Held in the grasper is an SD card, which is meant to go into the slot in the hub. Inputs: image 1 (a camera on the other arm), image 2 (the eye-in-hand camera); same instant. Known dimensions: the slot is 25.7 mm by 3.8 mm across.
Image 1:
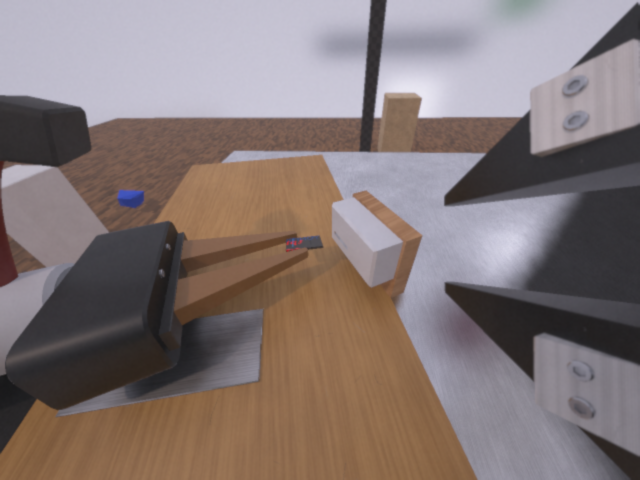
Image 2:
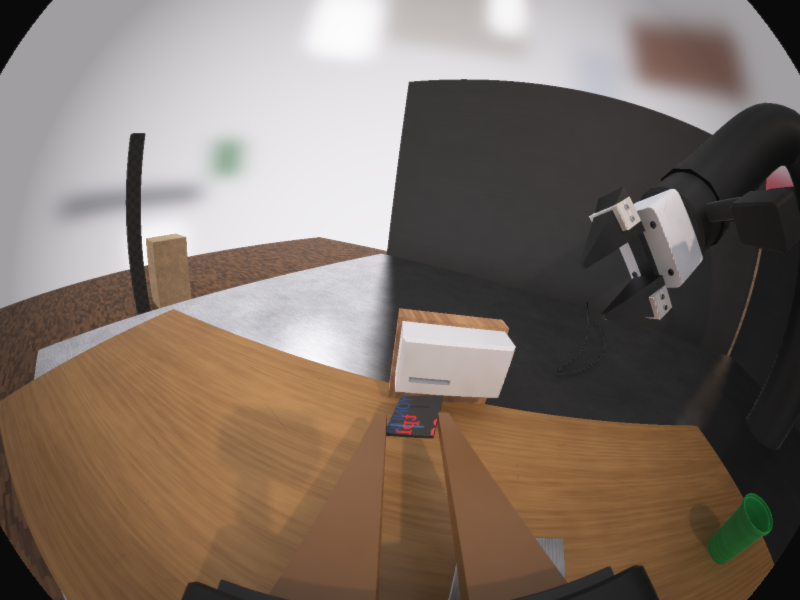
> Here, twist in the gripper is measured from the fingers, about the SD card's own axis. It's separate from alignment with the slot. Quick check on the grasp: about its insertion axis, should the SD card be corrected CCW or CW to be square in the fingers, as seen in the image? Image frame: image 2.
CW
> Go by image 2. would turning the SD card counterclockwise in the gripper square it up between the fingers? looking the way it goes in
no
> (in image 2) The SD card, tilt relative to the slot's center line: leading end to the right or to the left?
right
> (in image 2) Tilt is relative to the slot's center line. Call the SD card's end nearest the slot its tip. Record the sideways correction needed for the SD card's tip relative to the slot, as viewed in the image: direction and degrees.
Left, 15°
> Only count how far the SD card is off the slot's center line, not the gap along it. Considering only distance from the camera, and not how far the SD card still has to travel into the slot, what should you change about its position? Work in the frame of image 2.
Move it farther from the camera
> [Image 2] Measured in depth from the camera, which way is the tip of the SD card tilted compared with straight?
Away from the camera
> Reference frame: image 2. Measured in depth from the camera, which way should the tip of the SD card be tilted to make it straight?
Toward the camera
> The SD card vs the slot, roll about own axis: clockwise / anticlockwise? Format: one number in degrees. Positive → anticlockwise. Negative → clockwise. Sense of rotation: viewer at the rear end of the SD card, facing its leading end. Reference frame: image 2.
17
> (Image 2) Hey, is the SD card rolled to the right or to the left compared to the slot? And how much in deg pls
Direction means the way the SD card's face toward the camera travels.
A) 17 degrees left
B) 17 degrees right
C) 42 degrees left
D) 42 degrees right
A
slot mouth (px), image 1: [340, 240]
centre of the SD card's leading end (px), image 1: [321, 241]
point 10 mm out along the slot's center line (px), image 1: [330, 243]
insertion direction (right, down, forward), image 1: [0.91, -0.28, 0.30]
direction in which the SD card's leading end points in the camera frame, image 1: [0.99, -0.12, 0.11]
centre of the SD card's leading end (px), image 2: [422, 397]
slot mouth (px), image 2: [429, 381]
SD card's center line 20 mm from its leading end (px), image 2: [413, 420]
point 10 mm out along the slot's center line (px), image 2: [431, 391]
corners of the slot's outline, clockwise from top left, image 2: [409, 377], [450, 380], [449, 385], [408, 382]
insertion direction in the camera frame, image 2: [0.00, -0.34, 0.94]
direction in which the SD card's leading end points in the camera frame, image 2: [0.27, -0.30, 0.92]
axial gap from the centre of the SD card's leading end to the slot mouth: 16 mm
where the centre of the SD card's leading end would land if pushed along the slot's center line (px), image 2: [420, 380]
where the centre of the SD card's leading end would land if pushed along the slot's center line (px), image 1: [337, 236]
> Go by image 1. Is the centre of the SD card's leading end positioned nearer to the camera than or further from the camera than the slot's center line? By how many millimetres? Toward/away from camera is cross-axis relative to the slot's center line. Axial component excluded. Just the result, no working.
4 mm further
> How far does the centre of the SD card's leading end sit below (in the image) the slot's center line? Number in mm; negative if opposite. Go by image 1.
-4
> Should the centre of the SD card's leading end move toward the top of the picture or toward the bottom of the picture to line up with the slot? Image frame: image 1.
down
